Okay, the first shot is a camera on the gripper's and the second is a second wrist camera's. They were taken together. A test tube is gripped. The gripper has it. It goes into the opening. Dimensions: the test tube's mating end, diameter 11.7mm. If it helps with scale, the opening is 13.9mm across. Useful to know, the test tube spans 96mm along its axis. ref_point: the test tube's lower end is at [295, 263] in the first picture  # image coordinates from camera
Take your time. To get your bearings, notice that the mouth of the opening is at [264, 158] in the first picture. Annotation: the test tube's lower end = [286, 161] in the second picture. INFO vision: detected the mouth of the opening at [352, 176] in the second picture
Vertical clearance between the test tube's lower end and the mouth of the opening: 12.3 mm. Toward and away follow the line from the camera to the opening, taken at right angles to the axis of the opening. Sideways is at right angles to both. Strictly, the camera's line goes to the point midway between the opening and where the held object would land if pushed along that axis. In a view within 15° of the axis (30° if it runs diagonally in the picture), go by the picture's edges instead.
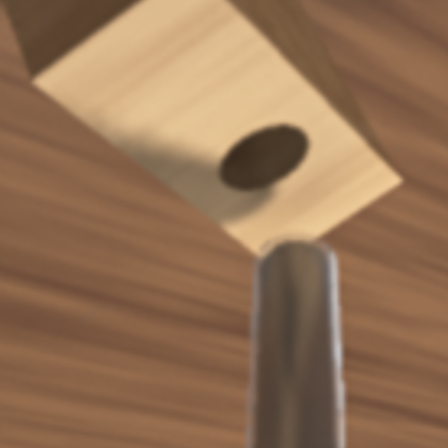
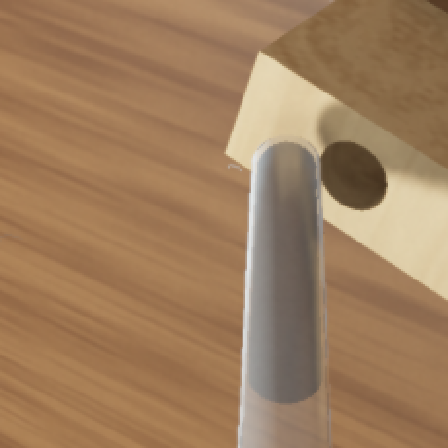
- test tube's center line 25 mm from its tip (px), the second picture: [286, 249]
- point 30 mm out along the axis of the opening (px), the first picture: [347, 325]
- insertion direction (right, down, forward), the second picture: [0.51, -0.44, 0.74]
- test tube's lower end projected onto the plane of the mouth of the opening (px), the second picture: [322, 132]
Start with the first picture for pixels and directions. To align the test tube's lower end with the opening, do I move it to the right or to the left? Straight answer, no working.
right
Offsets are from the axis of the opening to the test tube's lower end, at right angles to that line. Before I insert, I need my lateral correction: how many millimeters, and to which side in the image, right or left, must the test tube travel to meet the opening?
2.7 mm, right
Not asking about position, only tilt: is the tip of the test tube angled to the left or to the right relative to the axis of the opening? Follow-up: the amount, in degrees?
14° right
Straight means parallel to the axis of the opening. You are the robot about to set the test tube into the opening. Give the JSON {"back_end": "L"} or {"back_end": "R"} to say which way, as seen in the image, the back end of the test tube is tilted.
{"back_end": "L"}
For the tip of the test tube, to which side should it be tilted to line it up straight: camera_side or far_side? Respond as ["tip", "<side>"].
["tip", "camera_side"]
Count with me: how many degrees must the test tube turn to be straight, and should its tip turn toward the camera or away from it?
28 degrees, toward the camera.
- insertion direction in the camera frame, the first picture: [-0.37, -0.77, 0.52]
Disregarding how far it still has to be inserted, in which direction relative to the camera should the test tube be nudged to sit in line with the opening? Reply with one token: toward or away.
toward
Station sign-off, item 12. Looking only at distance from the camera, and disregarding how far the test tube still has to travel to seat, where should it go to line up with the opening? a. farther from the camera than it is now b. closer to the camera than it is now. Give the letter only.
b
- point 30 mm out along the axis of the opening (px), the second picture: [263, 258]
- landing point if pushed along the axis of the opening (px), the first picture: [264, 199]
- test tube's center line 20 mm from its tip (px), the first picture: [295, 347]
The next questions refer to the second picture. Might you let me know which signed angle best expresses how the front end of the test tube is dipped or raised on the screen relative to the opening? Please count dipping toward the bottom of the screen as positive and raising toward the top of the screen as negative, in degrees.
-25°
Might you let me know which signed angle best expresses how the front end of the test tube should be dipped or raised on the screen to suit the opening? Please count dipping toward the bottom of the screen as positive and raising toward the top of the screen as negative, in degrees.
+25°
